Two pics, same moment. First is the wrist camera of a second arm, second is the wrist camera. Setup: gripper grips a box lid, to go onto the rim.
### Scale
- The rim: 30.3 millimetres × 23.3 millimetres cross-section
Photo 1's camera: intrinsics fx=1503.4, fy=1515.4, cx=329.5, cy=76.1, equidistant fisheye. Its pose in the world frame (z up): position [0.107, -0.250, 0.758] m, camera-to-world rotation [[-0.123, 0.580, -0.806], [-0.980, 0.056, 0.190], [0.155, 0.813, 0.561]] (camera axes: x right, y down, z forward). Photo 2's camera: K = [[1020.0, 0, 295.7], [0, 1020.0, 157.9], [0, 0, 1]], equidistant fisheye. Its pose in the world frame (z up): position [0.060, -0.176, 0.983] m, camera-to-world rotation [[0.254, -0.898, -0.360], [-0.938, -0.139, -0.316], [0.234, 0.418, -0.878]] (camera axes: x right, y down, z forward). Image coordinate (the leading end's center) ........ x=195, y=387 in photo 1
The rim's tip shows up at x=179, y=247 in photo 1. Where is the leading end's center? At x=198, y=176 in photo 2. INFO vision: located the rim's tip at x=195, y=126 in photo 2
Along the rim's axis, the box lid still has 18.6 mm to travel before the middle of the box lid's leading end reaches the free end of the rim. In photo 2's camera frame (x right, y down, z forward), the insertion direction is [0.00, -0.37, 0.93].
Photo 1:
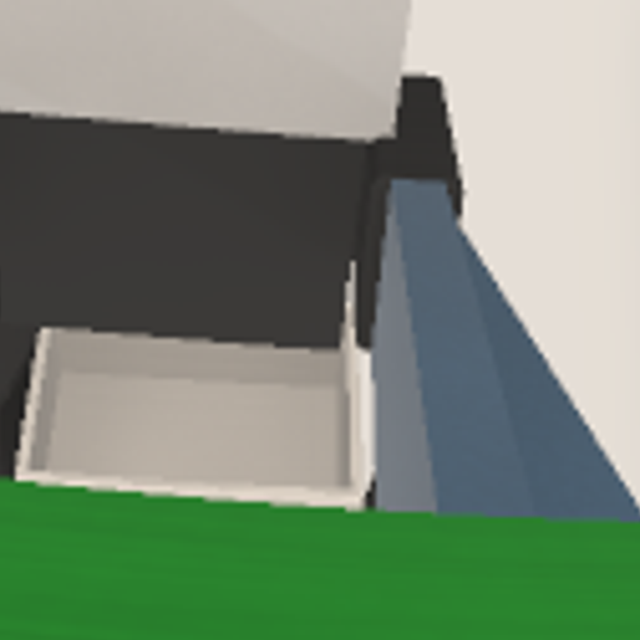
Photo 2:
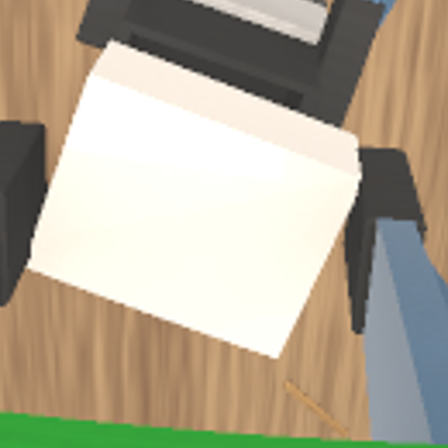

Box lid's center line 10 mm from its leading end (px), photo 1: x=193, y=450
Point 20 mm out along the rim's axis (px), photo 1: x=176, y=391
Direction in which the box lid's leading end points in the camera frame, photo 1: [0.08, -0.80, -0.59]
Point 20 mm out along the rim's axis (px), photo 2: x=181, y=179
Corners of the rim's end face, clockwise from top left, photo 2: x=122, y=19, x=320, y=90, x=264, y=225, x=76, y=160
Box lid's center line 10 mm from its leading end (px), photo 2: x=191, y=209
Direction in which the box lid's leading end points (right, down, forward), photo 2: [0.00, -0.37, 0.93]
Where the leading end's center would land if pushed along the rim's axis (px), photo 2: x=209, y=127
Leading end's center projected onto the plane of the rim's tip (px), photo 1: x=200, y=252
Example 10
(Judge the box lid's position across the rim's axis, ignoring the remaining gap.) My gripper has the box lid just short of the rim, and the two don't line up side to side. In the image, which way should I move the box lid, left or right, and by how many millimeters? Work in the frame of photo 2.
Left, 2.0 mm
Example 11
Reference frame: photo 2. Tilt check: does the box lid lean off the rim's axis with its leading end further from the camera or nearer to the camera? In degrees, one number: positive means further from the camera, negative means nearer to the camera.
0
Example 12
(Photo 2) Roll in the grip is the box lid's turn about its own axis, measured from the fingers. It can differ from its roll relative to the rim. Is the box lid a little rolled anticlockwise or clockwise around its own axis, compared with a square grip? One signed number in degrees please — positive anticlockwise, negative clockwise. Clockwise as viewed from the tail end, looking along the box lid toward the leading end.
-18
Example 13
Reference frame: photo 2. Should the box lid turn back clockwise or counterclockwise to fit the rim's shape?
counterclockwise
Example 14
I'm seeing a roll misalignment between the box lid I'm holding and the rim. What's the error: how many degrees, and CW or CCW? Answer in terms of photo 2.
2° CW
